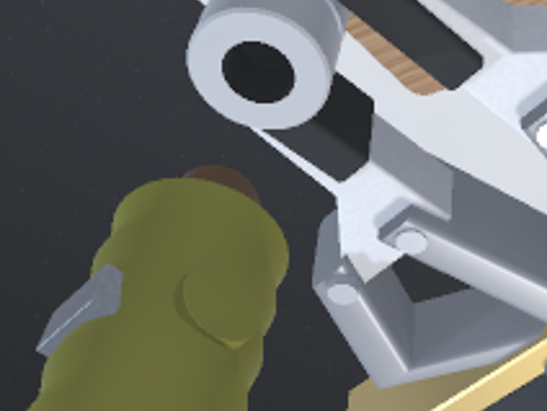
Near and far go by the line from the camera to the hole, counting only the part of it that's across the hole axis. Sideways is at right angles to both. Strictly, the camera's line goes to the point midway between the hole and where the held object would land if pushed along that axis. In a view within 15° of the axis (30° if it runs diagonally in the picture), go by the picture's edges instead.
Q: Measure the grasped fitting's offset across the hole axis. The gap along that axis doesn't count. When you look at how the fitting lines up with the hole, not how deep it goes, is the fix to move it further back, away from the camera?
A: No

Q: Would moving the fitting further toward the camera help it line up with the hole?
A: Yes

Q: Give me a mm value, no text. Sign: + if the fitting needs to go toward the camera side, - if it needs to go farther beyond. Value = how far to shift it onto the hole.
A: 1.0
